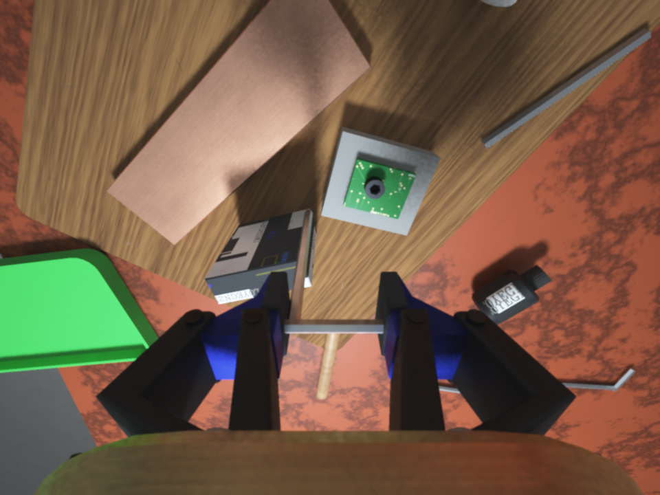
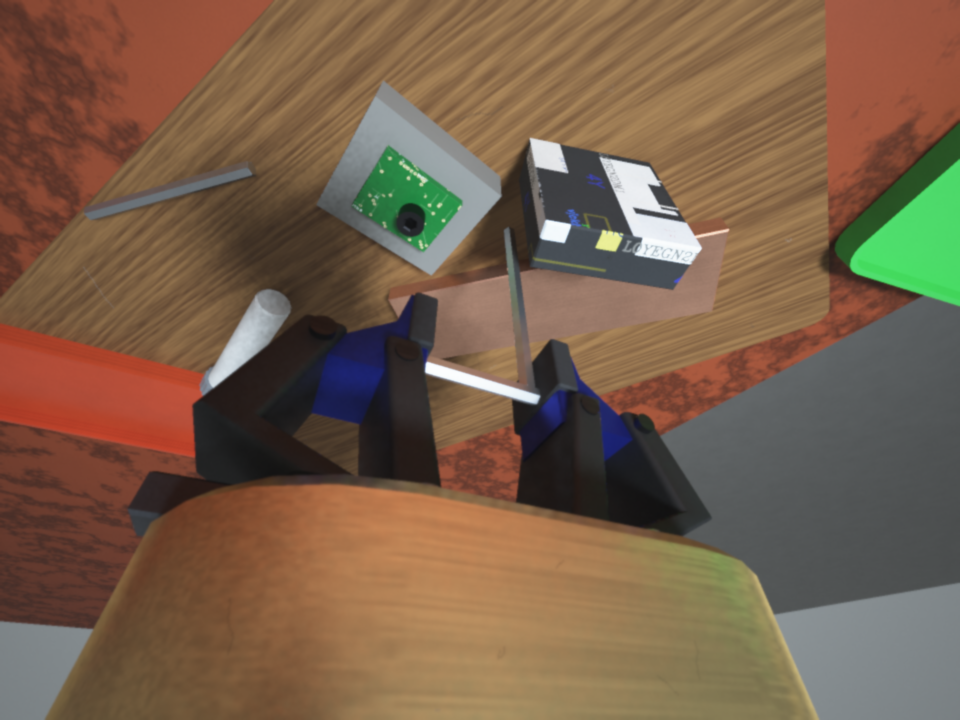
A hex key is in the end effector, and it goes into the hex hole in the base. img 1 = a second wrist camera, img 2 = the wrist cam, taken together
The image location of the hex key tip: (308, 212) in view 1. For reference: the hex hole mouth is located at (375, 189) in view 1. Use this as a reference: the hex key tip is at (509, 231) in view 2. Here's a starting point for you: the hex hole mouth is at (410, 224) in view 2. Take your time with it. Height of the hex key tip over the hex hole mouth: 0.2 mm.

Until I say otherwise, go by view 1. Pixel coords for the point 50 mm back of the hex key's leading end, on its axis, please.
(300, 271)

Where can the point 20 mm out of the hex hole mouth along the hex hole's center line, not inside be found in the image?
(380, 204)

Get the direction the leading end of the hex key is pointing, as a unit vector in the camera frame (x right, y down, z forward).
[0.00, -0.55, 0.84]

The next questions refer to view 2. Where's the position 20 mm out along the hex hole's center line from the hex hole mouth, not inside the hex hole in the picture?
(403, 256)

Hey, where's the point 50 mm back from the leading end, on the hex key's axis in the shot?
(519, 321)

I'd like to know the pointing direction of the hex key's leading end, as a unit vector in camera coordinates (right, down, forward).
[-0.01, -0.72, 0.69]

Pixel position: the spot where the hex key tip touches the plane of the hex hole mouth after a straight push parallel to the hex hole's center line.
(509, 231)

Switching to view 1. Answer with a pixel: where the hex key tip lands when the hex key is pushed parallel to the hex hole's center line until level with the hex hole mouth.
(308, 212)

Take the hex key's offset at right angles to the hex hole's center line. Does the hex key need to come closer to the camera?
Yes.

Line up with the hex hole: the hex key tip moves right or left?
right

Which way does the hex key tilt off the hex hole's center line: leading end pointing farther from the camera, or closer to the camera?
closer

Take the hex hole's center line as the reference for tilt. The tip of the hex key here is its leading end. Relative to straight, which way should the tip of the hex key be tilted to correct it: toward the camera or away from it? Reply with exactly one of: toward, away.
away

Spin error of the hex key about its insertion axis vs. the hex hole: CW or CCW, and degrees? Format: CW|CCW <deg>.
CCW 14
